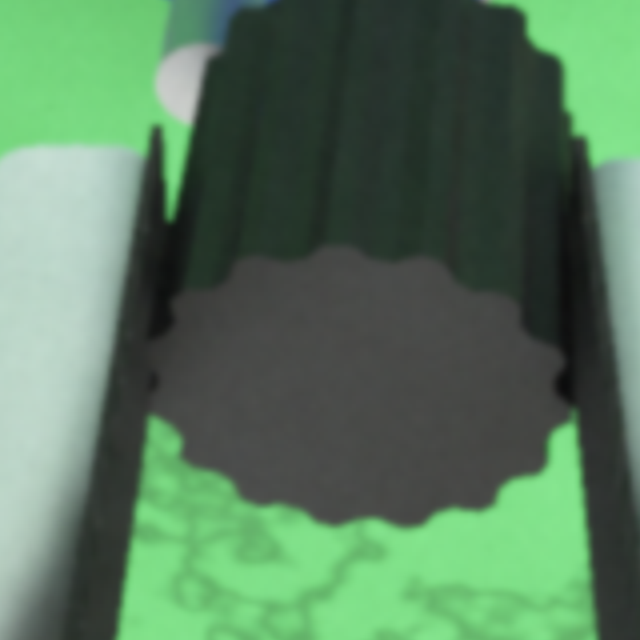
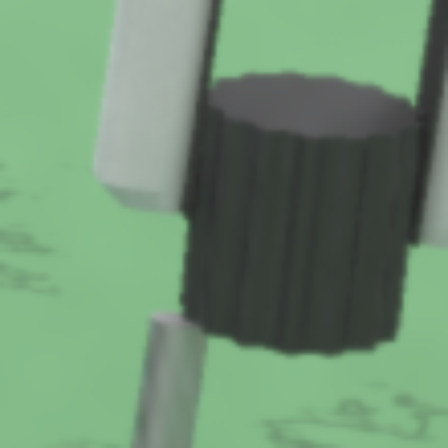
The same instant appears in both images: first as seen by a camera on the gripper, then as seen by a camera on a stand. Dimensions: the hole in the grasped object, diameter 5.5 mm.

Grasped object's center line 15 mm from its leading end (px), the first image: [361, 331]
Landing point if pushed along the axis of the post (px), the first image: [385, 93]
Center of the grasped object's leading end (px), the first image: [385, 108]
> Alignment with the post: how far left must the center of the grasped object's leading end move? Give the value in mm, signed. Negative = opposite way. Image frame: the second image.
+9.0
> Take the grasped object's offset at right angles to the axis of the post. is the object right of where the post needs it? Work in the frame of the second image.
yes
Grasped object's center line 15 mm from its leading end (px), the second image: [308, 148]
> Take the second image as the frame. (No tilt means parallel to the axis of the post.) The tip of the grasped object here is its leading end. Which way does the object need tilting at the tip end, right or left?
Left
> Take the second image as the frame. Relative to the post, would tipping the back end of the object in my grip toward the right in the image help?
Yes
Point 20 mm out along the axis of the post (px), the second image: [215, 87]
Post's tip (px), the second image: [180, 320]
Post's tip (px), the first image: [206, 86]
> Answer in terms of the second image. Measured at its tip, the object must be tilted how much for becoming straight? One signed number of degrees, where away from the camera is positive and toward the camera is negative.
-6.6°
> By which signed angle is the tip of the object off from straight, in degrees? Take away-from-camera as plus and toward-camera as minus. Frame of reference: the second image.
+6.6°
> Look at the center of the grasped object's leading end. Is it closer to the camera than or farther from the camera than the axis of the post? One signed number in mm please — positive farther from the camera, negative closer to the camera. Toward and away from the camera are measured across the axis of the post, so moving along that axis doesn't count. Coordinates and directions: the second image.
+1.2
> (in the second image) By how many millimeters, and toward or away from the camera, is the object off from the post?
1.2 mm away from the camera.
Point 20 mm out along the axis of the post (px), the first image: [169, 355]
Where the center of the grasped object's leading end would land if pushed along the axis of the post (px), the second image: [287, 333]
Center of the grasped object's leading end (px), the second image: [289, 318]
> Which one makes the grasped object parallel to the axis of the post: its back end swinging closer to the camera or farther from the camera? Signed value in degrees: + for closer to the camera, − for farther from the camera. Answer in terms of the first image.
+6.4
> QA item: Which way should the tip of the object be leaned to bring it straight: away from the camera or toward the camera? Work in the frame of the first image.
The tip should be leaned 6.4° away from the camera.
